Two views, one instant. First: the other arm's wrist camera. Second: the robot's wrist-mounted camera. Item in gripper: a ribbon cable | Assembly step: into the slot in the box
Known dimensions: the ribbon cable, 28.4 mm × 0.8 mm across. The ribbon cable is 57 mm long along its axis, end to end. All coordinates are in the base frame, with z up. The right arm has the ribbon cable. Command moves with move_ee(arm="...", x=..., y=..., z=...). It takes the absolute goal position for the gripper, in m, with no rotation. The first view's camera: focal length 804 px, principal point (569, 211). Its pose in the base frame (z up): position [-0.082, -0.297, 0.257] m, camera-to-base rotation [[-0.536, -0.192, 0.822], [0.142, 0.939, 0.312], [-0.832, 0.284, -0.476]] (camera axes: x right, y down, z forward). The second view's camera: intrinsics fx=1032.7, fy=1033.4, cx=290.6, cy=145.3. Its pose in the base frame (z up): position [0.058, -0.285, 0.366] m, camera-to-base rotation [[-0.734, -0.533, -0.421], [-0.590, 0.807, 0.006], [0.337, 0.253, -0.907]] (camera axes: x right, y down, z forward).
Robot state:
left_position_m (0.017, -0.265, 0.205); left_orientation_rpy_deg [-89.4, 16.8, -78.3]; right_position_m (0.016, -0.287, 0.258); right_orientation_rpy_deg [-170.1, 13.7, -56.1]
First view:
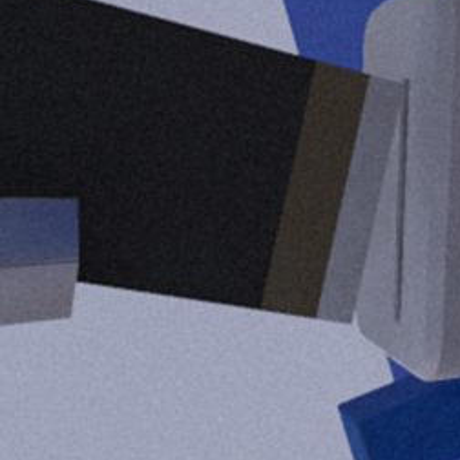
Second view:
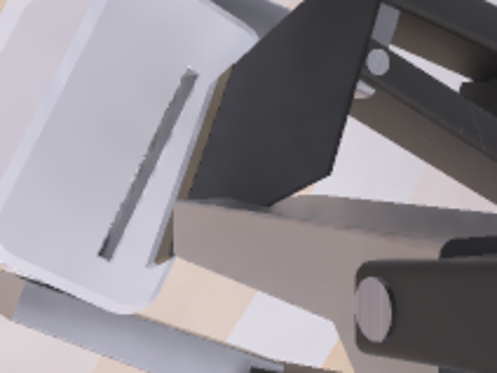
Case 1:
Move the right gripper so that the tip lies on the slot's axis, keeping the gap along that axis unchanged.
move_ee(arm="right", x=0.019, y=-0.287, z=0.258)
